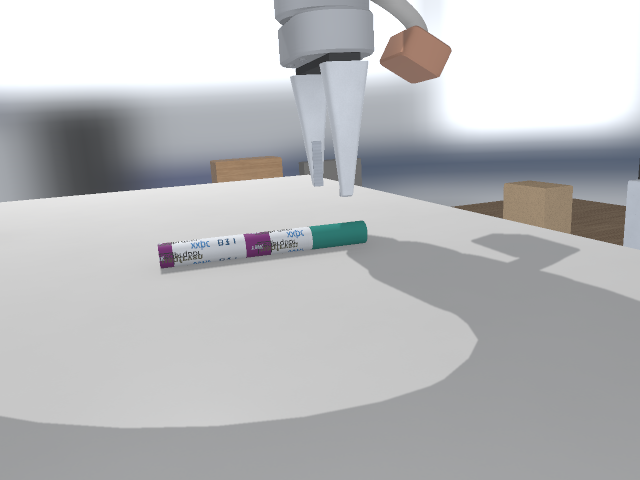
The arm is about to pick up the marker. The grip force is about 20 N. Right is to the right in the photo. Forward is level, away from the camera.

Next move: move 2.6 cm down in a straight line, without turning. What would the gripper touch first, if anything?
The marker
